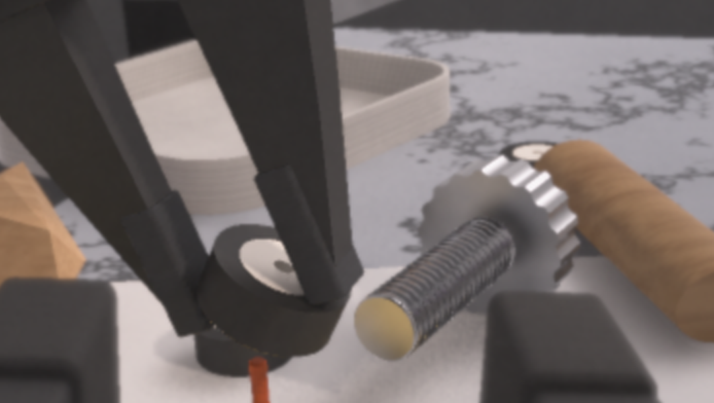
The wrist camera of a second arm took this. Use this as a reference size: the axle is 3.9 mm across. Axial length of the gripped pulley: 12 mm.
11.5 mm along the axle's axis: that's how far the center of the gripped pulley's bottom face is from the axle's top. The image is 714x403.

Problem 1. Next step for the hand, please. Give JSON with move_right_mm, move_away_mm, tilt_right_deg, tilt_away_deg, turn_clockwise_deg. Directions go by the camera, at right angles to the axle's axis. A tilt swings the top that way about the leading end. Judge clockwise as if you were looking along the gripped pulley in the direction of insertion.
{"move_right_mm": -2.1, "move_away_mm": 1.4, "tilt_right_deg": -23, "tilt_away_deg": 10, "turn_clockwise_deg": 0}
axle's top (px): [257, 360]
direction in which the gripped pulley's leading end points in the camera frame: [-0.37, 0.76, 0.54]
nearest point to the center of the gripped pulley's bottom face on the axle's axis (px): [253, 311]
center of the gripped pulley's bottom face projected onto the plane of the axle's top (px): [267, 362]
